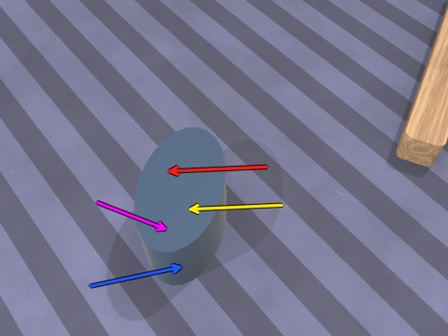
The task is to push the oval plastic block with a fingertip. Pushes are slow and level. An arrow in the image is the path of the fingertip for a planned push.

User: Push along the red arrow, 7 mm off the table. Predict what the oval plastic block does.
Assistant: It slides, and turns counterclockwise by about 55° (seen from above).

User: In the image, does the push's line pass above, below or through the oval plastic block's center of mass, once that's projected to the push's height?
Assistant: Above it
